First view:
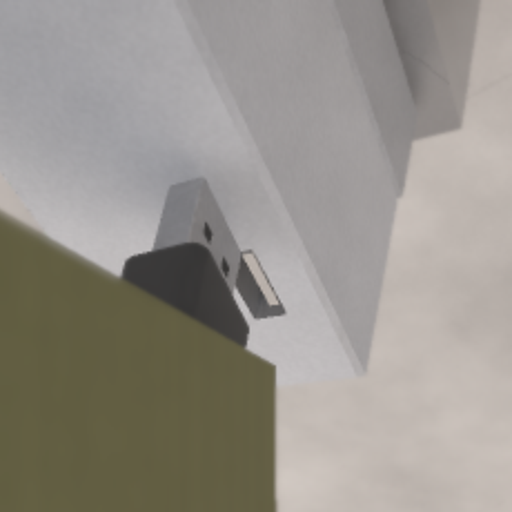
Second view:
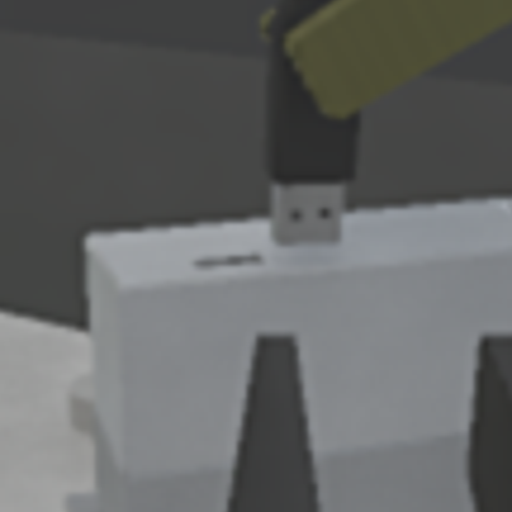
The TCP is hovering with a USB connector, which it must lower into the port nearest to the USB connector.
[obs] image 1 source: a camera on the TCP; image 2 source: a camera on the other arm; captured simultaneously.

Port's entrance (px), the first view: (253,286)
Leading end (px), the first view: (206,220)
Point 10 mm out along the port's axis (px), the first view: (238,346)
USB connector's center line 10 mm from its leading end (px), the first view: (192,282)
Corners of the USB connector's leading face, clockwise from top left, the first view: (168,184), (204,174), (242,253), (208,261)
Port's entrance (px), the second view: (228,261)
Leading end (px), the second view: (305,240)
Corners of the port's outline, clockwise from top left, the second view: (191,260), (258,254), (265,261), (198,268)
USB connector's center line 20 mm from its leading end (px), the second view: (311,132)
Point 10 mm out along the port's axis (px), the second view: (227,206)
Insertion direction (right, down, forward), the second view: [0.02, 0.93, 0.38]
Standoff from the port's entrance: 0.3 cm
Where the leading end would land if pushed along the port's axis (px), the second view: (305,254)
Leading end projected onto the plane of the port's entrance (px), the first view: (211,204)
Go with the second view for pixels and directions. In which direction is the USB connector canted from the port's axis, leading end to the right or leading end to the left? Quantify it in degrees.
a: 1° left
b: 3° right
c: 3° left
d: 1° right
c
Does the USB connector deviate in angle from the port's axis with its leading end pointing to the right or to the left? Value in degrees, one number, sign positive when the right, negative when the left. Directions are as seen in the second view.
-3
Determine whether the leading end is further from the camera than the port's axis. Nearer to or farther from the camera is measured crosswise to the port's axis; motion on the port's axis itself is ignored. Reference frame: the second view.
Yes
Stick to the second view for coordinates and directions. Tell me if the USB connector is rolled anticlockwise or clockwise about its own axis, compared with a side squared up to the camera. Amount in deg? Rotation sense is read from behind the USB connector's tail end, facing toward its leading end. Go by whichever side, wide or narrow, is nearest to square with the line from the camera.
Hard to tell from this view: probably between 4° anticlockwise and 38° anticlockwise. I'd look again from closer, or from another side.
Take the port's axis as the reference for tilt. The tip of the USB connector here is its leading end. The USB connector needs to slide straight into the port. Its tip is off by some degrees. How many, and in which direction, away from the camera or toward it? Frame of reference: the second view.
4 degrees, away from the camera.
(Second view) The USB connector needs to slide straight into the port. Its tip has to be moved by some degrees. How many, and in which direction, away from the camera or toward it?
4 degrees, toward the camera.
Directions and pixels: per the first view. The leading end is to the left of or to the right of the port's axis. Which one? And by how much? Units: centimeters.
0.8 cm left
